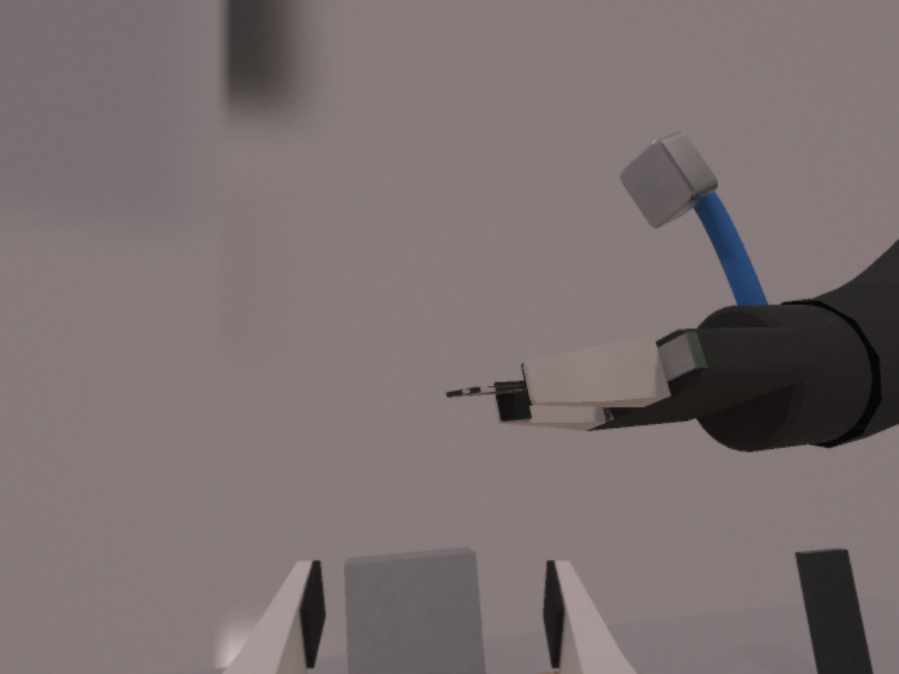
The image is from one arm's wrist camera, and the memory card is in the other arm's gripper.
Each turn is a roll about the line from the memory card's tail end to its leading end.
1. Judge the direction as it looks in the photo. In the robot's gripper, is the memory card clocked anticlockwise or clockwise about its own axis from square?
clockwise
